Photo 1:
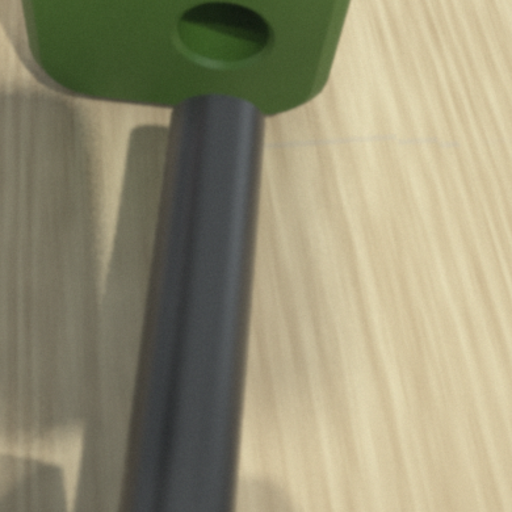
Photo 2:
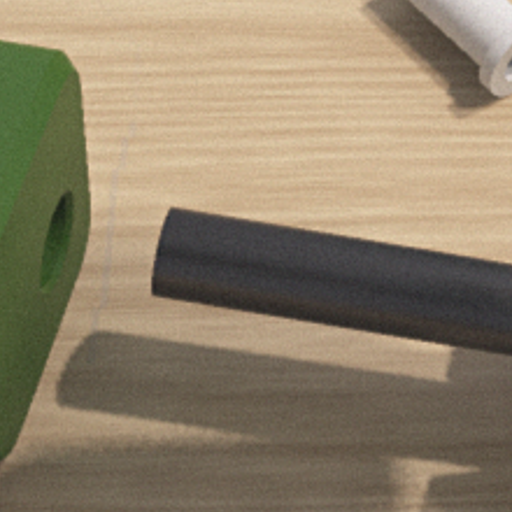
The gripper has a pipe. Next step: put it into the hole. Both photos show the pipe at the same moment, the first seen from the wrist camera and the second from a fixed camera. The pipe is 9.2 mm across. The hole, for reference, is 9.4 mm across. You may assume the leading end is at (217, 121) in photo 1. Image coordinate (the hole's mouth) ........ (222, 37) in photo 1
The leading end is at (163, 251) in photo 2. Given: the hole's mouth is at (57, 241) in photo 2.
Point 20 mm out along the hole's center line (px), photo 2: (250, 273)
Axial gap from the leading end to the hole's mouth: 10.8 mm
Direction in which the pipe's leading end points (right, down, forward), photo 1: [0.13, -0.88, 0.46]
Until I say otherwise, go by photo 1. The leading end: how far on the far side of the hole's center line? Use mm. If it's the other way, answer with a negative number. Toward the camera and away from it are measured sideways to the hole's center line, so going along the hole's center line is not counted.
-0.6
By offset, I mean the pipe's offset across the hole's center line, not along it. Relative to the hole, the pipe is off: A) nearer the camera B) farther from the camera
A
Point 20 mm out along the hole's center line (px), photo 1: (201, 207)
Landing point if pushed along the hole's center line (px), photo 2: (58, 233)
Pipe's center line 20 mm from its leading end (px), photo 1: (197, 316)
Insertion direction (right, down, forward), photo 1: [0.14, -0.86, 0.48]
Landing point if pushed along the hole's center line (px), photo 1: (228, 34)
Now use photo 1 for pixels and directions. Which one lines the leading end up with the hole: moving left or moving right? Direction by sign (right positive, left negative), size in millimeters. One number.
-0.6
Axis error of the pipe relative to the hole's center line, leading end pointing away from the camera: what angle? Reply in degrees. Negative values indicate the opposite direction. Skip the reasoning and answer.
-1.3
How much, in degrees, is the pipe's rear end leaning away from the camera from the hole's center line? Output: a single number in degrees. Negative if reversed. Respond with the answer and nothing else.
1.3
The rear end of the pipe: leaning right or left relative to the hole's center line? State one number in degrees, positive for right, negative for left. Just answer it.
0.7
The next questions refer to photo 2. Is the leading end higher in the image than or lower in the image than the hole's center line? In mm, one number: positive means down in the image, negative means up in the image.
-0.8
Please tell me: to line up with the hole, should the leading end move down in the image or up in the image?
Down
